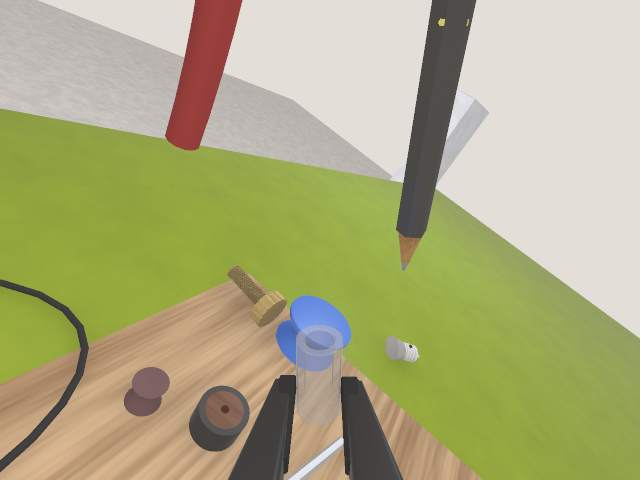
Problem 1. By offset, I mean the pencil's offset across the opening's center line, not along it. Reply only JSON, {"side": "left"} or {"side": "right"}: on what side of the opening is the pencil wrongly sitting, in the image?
{"side": "right"}

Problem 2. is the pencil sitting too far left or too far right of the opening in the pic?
too far right

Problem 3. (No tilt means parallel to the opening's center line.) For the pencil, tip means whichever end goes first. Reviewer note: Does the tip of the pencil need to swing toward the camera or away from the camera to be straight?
The tip needs to swing 12° toward the camera.

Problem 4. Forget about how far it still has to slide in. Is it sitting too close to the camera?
No
